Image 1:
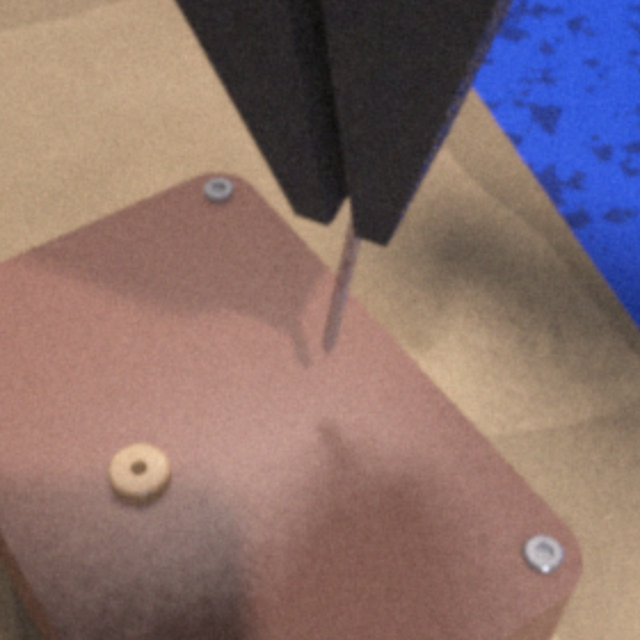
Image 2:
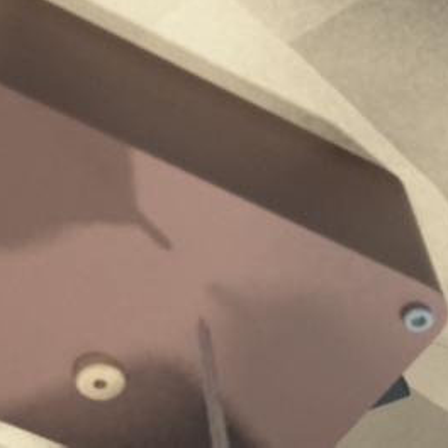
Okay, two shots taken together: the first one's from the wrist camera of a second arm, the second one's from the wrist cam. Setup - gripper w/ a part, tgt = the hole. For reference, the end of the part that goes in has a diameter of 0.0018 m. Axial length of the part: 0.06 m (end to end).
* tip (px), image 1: (325, 355)
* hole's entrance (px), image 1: (138, 467)

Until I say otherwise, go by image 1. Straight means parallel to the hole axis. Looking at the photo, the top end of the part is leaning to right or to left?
right

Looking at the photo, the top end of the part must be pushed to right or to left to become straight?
left
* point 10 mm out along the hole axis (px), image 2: (94, 438)
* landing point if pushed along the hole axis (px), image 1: (324, 390)

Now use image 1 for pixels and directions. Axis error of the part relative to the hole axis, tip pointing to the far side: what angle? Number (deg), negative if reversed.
-1
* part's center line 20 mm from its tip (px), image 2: (218, 429)

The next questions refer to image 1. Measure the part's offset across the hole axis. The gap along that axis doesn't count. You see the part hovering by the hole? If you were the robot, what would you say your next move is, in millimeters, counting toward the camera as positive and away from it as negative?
+10.4 mm

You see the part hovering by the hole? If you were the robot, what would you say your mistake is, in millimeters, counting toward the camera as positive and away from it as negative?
-10.4 mm
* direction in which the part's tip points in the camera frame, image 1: [-0.12, 0.64, 0.76]
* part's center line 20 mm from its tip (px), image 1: (351, 245)
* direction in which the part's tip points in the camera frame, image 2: [-0.09, -0.34, 0.94]
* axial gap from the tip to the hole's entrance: 7.5 mm
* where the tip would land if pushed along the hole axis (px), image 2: (200, 279)
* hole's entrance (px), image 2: (100, 384)
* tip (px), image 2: (200, 317)
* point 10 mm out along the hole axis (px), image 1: (130, 423)
